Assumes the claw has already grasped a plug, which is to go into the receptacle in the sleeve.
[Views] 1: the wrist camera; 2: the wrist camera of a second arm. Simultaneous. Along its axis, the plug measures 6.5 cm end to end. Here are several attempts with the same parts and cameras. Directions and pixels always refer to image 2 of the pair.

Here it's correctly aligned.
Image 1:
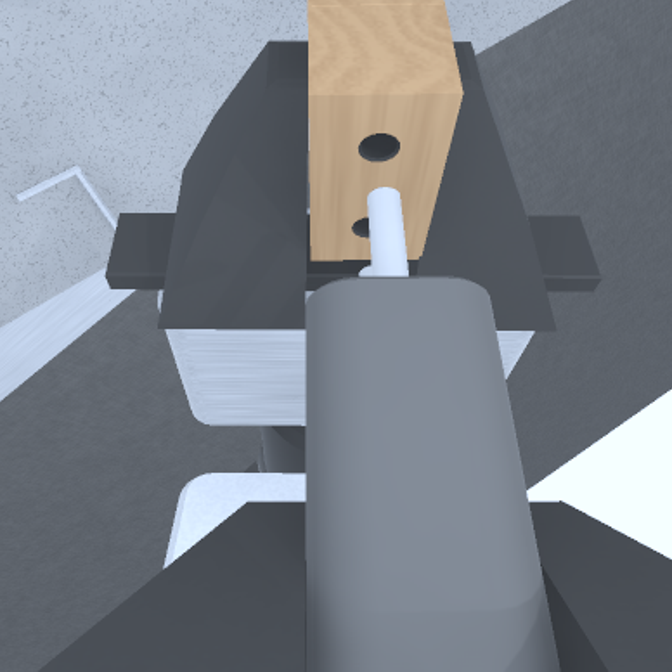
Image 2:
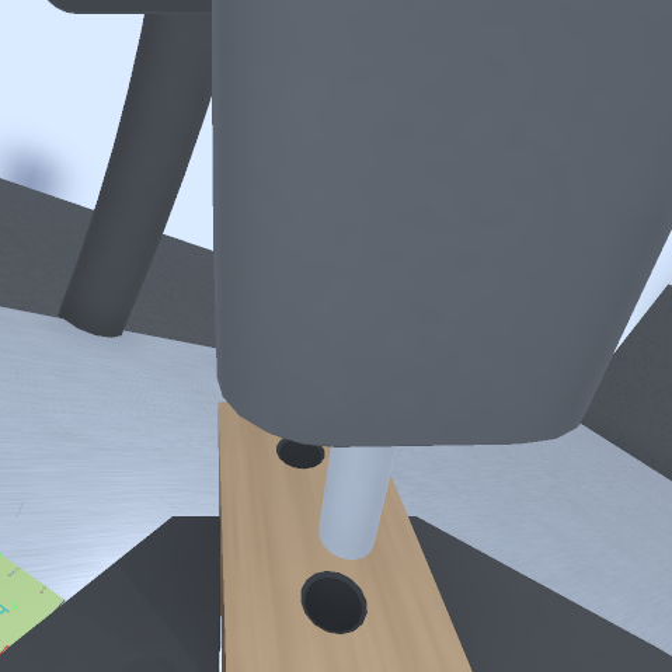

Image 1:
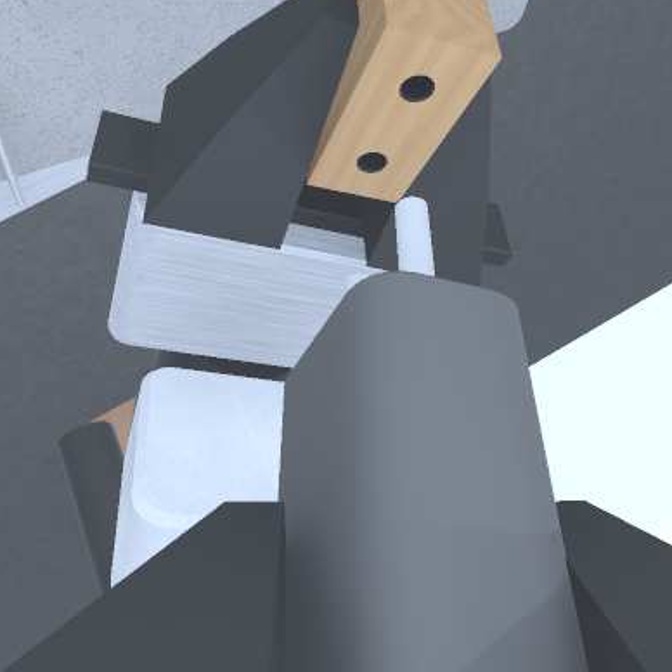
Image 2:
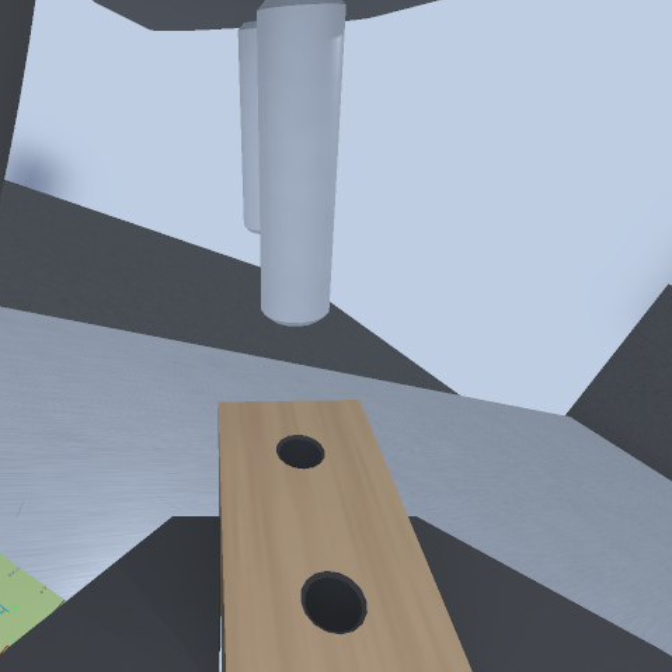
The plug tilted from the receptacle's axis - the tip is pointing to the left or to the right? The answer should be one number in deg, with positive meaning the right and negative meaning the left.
+3.3

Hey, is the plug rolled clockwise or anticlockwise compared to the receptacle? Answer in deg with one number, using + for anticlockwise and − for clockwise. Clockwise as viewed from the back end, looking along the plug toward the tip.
-0.1
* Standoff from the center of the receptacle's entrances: 28 mm

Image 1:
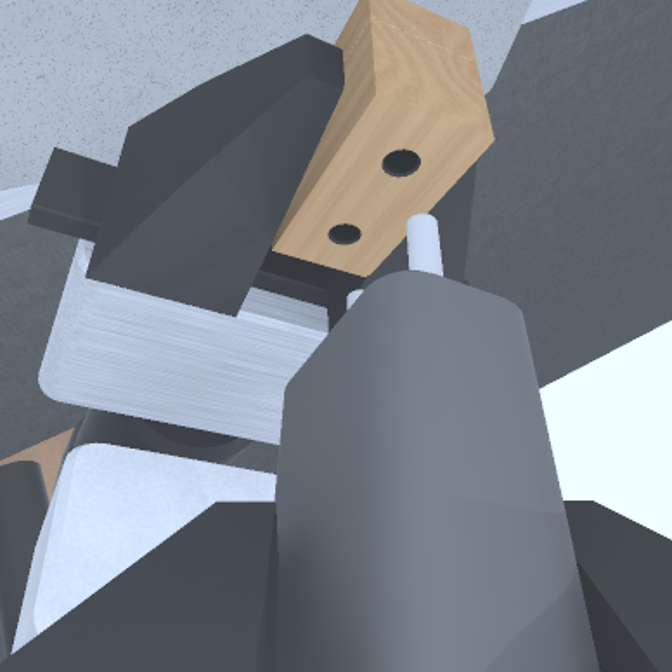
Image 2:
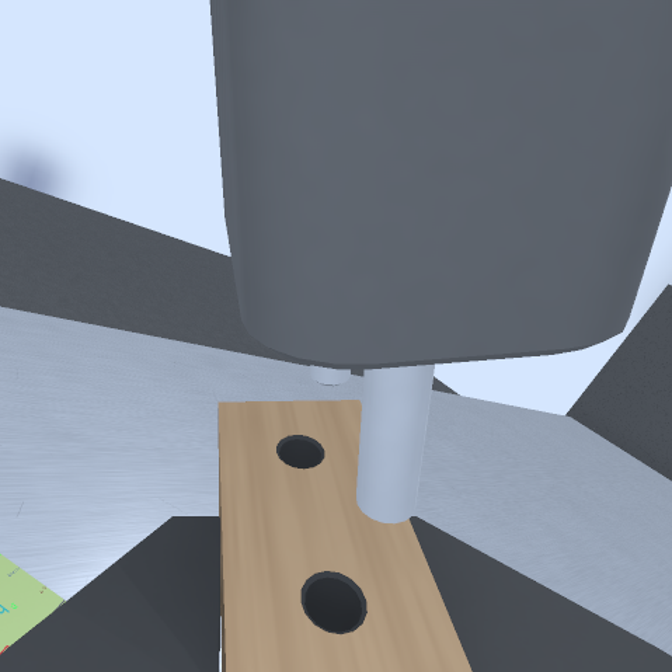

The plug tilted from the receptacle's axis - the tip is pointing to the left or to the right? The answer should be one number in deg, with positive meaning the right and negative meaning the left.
+5.1

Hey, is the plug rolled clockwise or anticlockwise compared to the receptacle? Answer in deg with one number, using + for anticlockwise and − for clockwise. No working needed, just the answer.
+0.8
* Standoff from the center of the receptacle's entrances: 11 mm

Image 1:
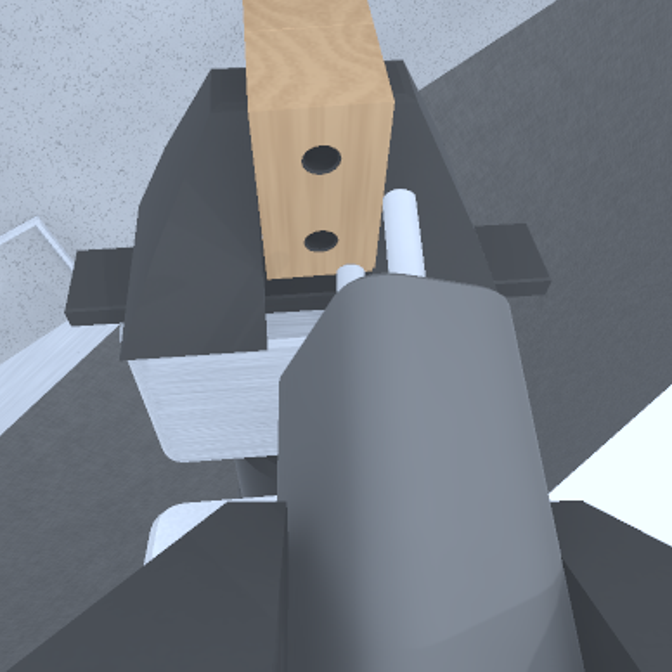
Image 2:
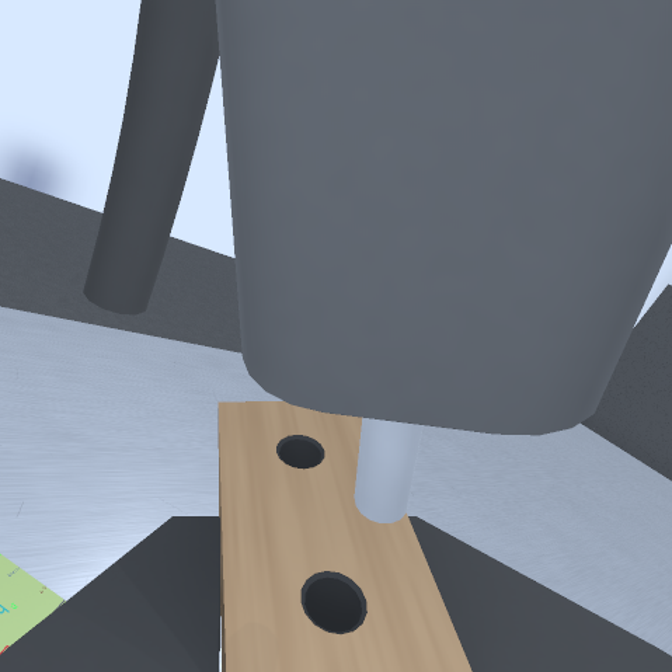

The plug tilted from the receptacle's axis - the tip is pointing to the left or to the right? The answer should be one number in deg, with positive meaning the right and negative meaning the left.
+3.2

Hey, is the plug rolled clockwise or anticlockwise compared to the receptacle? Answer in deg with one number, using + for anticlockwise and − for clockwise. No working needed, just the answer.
-17.1
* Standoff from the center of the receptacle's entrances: 9 mm

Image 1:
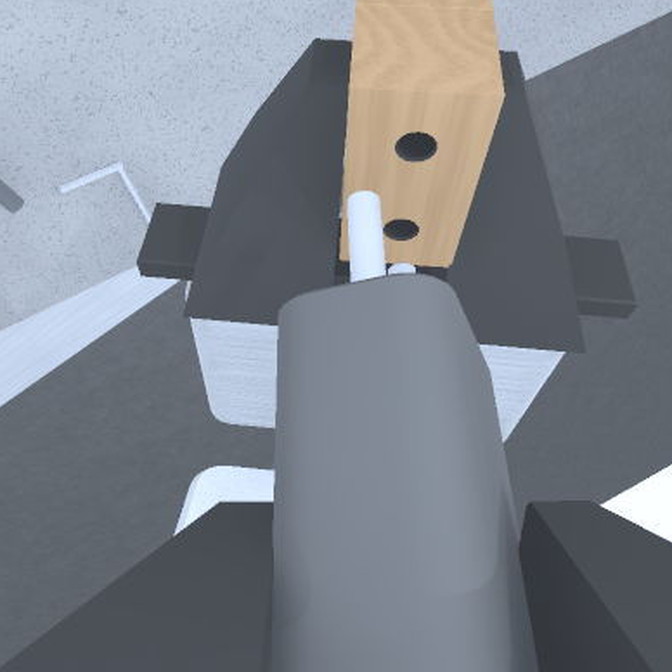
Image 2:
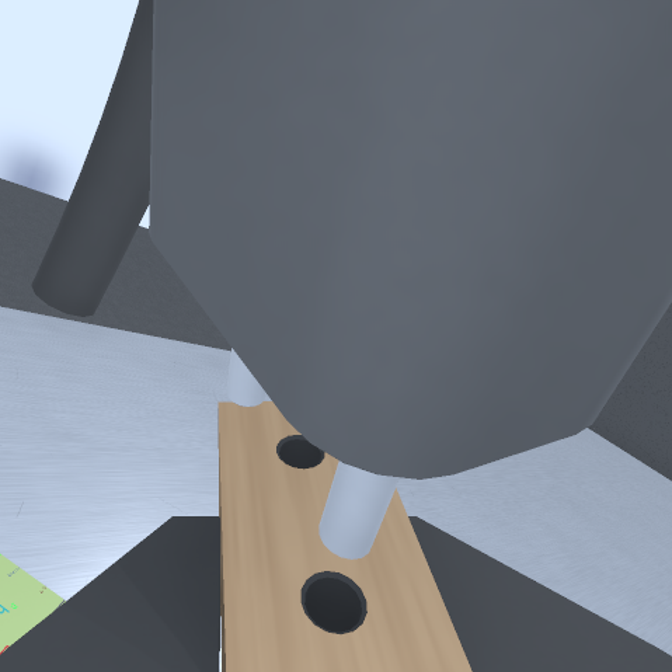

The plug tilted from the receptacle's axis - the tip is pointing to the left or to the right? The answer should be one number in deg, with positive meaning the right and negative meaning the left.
-5.7

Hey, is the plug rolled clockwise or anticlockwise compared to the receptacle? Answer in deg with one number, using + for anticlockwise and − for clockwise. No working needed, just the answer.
+22.0
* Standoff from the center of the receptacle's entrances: 8 mm

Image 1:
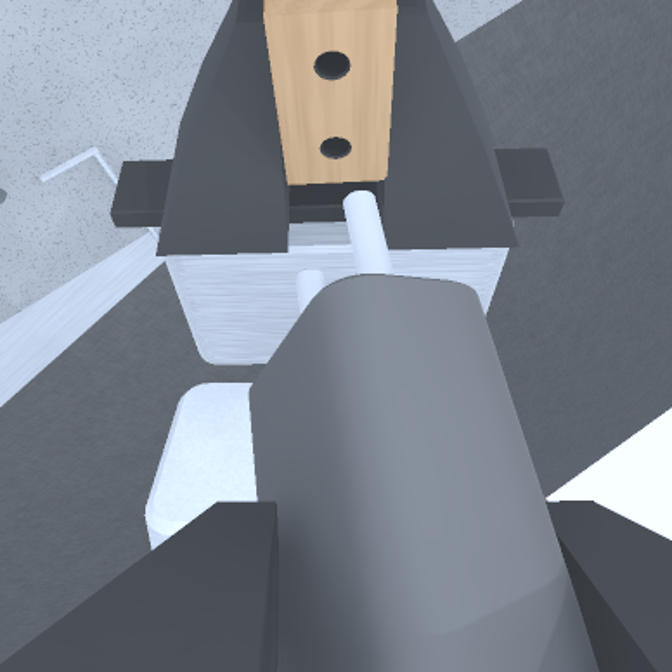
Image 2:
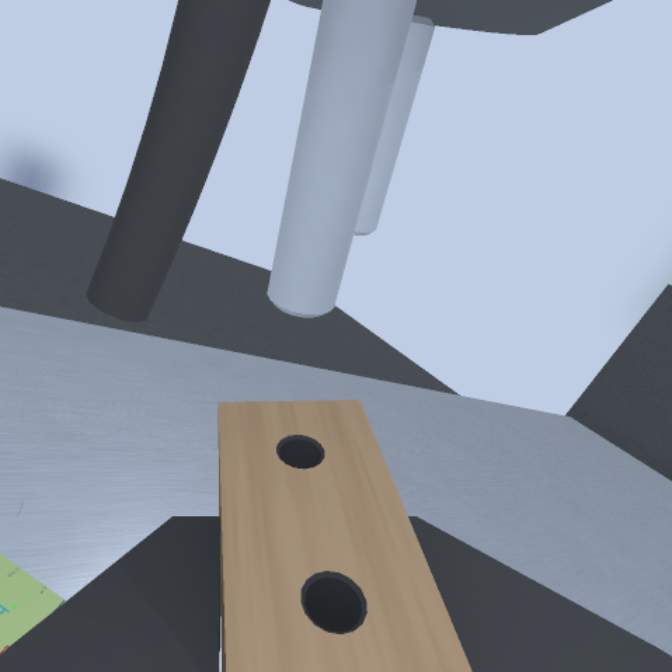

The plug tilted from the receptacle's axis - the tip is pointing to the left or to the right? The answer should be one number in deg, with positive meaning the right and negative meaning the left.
-6.9

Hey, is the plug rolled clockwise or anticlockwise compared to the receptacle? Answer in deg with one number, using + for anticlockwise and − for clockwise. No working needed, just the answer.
-24.4
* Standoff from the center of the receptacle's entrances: 28 mm
